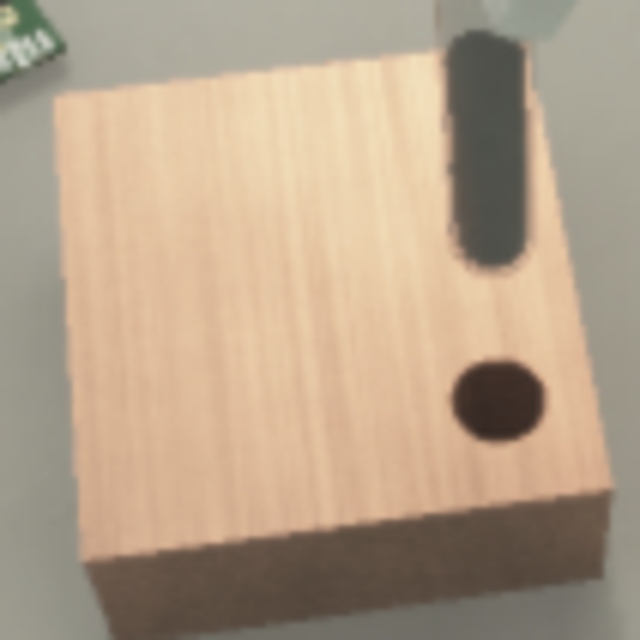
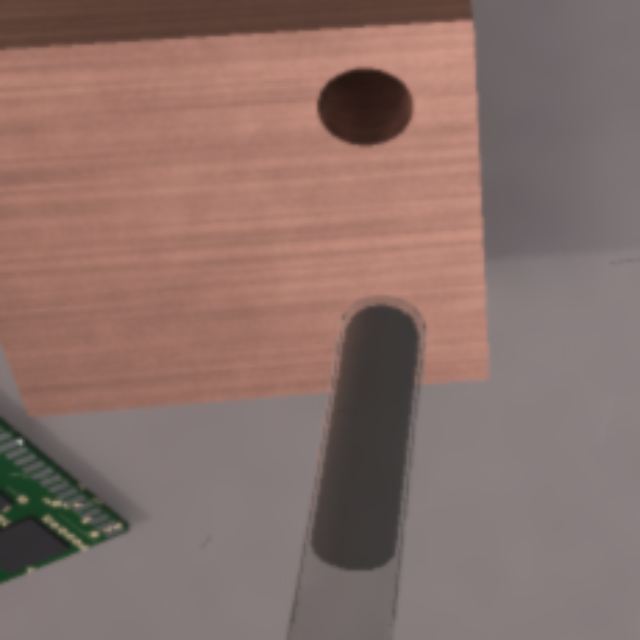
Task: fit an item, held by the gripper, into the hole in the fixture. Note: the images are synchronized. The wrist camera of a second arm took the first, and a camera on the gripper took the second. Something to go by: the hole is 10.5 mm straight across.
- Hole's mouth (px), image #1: (498, 400)
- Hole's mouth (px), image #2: (365, 107)
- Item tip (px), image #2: (384, 322)
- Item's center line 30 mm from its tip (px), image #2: (347, 588)
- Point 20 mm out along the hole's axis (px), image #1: (499, 307)
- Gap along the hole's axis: 33 mm
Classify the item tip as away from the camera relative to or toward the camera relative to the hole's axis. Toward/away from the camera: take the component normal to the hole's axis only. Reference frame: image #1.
Toward
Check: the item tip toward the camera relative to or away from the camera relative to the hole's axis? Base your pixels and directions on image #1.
Toward
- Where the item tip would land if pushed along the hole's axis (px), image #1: (491, 408)
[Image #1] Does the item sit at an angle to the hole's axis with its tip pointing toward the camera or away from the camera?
Toward
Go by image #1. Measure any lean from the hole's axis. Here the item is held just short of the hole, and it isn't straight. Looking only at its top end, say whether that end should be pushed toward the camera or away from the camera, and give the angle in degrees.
Toward the camera, 7°
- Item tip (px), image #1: (492, 248)
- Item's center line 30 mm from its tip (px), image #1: (484, 23)
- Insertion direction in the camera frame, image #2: [-0.12, -0.70, 0.70]
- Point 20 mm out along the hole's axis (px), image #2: (370, 227)
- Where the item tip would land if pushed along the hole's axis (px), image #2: (374, 113)
